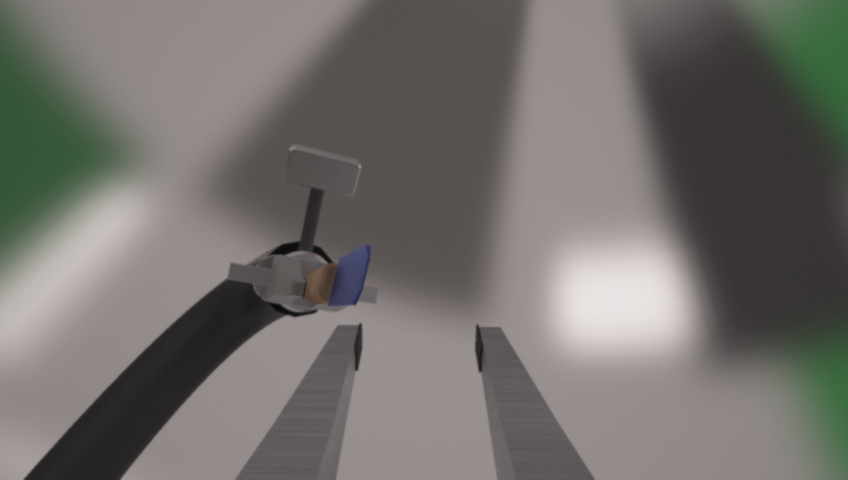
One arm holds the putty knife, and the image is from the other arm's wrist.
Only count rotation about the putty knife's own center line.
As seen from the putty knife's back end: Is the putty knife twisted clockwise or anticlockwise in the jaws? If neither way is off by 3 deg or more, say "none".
anticlockwise

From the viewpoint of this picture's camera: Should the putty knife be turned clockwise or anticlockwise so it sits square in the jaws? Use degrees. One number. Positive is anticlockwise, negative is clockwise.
+4

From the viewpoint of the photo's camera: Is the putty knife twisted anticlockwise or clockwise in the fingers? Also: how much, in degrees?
4 deg clockwise
